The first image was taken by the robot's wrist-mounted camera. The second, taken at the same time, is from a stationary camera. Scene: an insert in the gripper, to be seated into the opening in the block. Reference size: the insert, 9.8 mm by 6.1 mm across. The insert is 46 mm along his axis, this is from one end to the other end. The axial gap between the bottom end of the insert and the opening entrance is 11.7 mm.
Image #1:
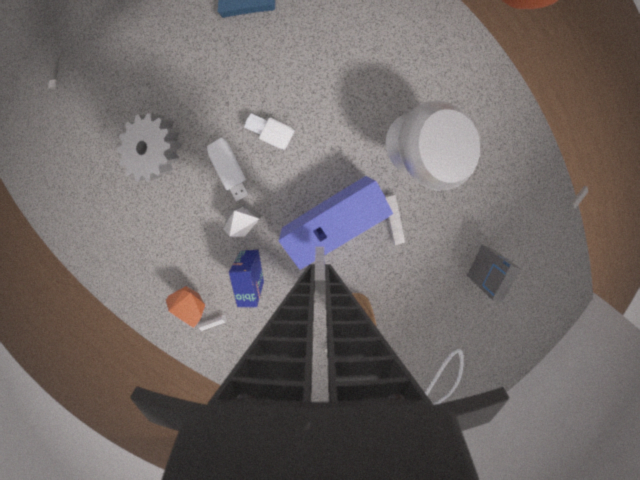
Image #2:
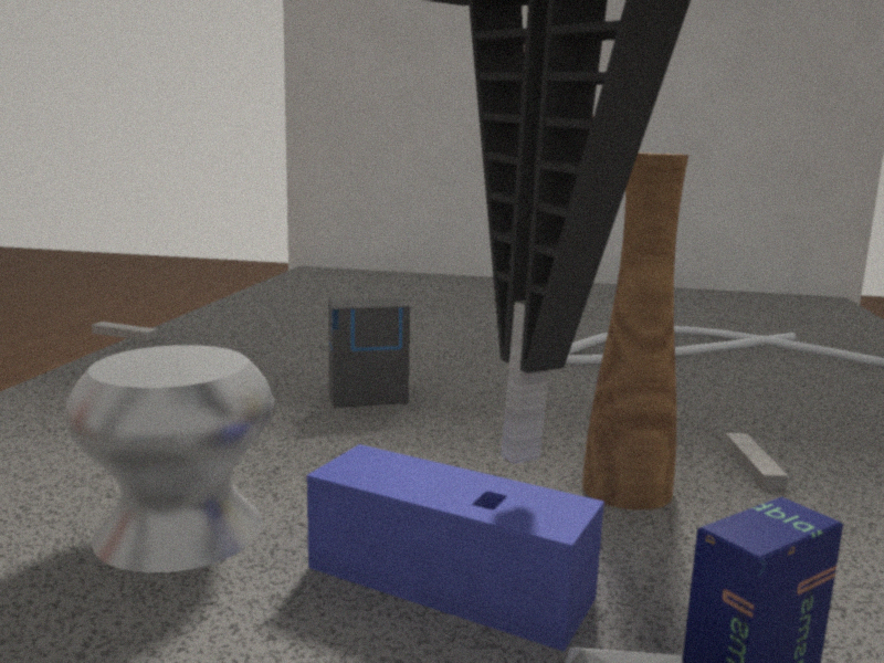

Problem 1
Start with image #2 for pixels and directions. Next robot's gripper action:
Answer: Tilt the insert's back end 2° to the left and 2° further from the camera, pivoting on its tip. Twist it 32° anticlockwise, as seen from its back end. Move the insert 8.1 mm to the left and 4.8 mm nearer to the camera. Then slide it straight in.
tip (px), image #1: [319, 252]
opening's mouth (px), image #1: [320, 234]
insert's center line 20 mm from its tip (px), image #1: [319, 265]
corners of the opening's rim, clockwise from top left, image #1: [312, 231], [320, 226], [328, 237], [320, 242]
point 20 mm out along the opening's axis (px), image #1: [321, 244]
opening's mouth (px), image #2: [489, 500]
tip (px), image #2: [520, 457]
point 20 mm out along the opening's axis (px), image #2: [492, 434]
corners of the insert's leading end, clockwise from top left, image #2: [500, 455], [527, 450], [540, 458], [512, 464]
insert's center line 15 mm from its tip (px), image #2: [525, 408]
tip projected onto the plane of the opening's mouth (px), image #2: [518, 494]
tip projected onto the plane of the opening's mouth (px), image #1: [319, 246]
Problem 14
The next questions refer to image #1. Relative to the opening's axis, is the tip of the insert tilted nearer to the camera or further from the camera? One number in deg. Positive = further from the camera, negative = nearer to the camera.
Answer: 0
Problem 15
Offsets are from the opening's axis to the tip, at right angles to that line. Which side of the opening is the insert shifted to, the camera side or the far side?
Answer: The far side, 9.1 mm.
